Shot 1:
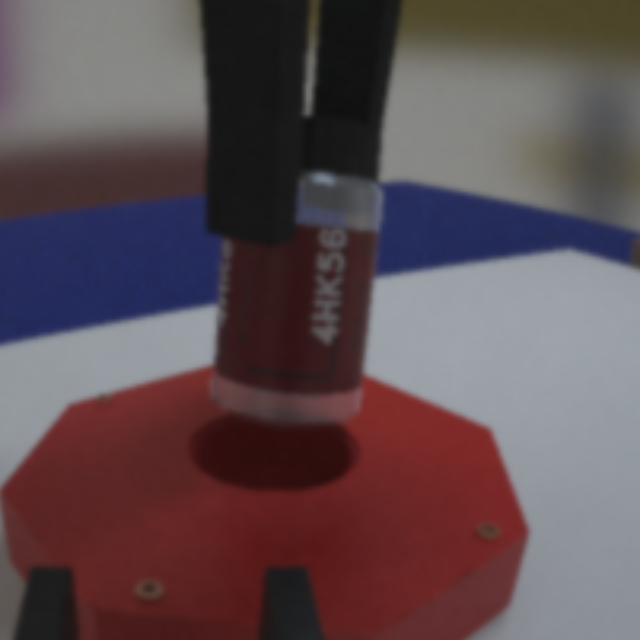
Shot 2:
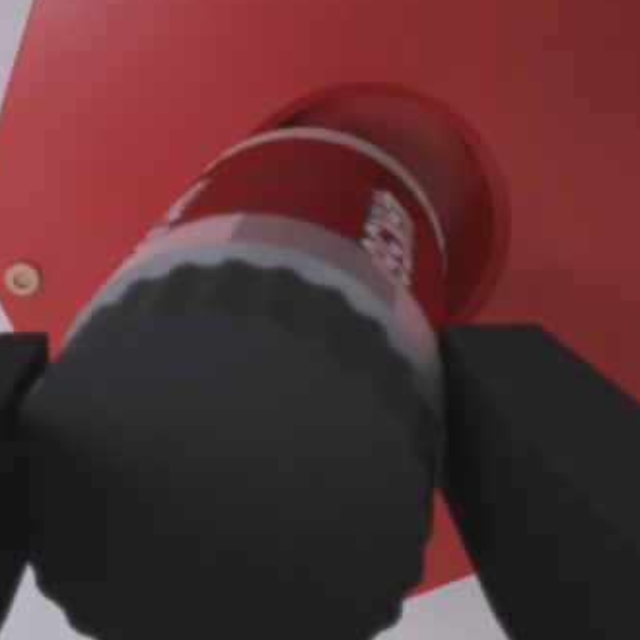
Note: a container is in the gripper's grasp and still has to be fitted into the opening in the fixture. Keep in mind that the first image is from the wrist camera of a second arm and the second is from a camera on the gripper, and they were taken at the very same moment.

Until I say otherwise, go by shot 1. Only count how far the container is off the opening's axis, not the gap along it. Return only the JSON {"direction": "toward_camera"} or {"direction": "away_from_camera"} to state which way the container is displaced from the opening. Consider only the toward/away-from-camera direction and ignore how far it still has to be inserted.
{"direction": "away_from_camera"}

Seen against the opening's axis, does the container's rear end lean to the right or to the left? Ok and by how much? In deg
Right, 4°

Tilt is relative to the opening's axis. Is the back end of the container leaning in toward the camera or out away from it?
away

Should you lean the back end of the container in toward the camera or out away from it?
toward

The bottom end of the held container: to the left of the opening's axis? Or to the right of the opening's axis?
Right

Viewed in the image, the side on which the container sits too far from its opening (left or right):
Right
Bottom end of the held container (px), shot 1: (284, 407)
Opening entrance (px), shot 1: (274, 446)
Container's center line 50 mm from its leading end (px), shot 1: (303, 199)
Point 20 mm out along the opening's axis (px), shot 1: (276, 367)
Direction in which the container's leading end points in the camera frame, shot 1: [-0.06, 0.96, 0.27]
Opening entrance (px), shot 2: (361, 235)
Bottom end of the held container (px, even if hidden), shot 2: (307, 261)
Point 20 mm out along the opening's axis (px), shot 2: (378, 279)
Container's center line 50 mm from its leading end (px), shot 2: (247, 419)
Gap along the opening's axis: 7 mm
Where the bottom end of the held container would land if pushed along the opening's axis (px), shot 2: (304, 247)
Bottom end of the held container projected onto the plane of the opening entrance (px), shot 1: (283, 432)
